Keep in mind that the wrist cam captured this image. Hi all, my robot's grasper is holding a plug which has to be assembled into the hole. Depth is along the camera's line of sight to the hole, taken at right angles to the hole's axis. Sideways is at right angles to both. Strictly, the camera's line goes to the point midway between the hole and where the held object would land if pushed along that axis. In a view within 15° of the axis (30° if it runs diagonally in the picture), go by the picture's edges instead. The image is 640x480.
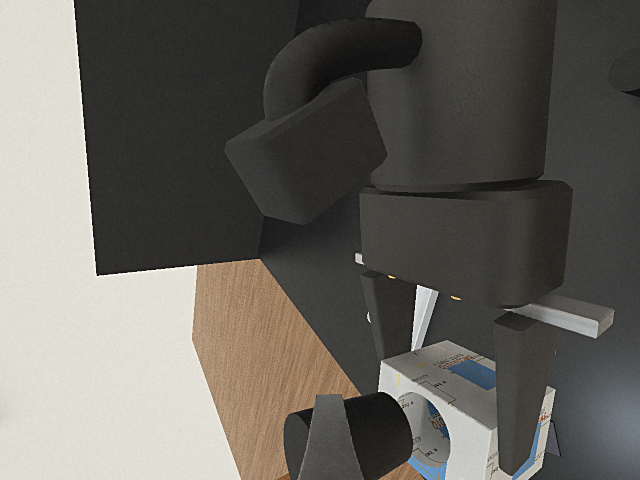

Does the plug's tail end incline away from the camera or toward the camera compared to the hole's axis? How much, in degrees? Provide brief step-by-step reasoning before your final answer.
If it were straight, the plug would be seen about 52° from end-on
It's seen about 55° from end-on
Its tail end leans 55 - 52 = 3° away from the camera, so its leading end points toward the camera
Answer: Away, 3 degrees

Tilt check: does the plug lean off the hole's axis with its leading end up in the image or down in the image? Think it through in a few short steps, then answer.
Leading end at (389, 426)
30 mm back along its center line: (334, 448)
If it were straight, that would be at (337, 450)
The difference has a component of 3.6 px up in the image
At about 2.83 px/mm, that's 3.6 / 2.83 = 1.3 mm
Its tail end leans asin(1.3 / 30) = 2° that way, so its leading end points down in the image
Answer: Down

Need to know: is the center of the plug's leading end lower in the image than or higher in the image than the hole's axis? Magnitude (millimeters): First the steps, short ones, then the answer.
Leading end at (389, 426), hole at (420, 428)
Gap along the axis ≈ 19.9 mm
Pushed straight in, it lands at (417, 412)
Its miss has a component of 15.3 px up in the image
Scale that way ≈ 2.39 px/mm
Offset = 15.3 / 2.39 = 6.4 mm
Answer: Higher, 6.4 mm

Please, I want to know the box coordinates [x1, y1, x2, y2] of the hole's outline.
[394, 392, 450, 467]

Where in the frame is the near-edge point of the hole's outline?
(442, 418)

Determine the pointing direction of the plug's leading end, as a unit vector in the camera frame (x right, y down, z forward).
[0.87, -0.03, 0.50]
